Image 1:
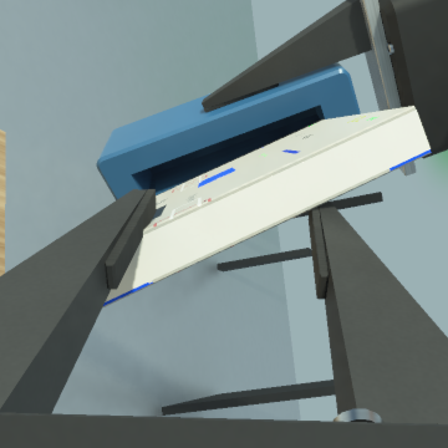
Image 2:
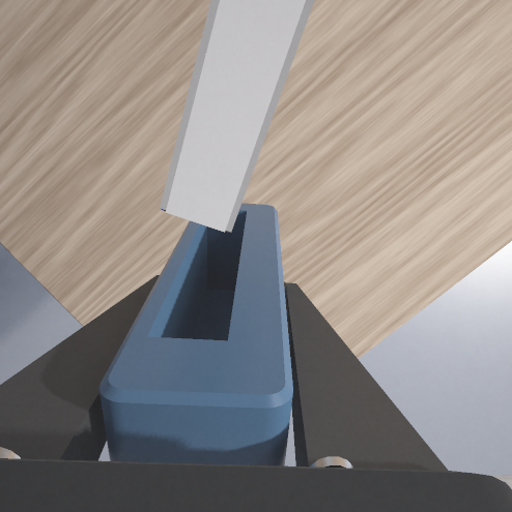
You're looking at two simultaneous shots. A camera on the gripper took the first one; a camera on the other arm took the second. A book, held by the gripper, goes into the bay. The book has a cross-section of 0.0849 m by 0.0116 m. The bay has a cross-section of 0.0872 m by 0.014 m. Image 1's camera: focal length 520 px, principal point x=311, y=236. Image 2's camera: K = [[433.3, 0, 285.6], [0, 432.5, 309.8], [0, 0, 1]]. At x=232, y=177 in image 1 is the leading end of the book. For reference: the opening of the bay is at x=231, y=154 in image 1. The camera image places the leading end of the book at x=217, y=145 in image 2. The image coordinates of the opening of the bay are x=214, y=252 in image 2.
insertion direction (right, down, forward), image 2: [-0.08, 0.88, 0.46]

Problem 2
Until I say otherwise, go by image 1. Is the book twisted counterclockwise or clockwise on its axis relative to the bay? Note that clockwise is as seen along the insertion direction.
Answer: counterclockwise

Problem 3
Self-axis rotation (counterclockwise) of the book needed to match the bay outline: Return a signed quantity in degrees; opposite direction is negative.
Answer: -2
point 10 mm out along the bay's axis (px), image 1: x=232, y=162
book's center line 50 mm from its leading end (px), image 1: x=241, y=189

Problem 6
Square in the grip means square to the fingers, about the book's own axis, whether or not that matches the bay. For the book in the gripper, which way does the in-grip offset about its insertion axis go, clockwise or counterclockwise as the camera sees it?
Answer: counterclockwise

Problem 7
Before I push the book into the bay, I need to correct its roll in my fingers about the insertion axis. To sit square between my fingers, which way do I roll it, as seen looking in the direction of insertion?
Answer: Clockwise
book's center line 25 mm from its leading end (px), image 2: x=251, y=29

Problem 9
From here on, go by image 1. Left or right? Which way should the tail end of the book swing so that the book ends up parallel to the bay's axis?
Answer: left

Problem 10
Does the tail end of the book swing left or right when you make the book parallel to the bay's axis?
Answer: left
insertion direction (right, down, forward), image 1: [-0.17, -0.49, 0.86]
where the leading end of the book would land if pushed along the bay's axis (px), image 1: x=229, y=153
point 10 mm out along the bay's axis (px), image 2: x=214, y=215

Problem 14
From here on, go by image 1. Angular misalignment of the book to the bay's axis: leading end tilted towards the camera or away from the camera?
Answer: away
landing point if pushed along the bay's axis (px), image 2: x=216, y=251

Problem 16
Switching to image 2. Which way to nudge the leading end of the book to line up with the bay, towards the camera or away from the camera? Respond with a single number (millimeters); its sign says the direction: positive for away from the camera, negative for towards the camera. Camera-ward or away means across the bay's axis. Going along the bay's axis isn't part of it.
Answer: -1

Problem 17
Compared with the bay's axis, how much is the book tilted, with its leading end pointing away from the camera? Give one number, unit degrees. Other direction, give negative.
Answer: 10

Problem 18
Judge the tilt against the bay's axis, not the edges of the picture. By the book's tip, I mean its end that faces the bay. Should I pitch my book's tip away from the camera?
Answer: No.
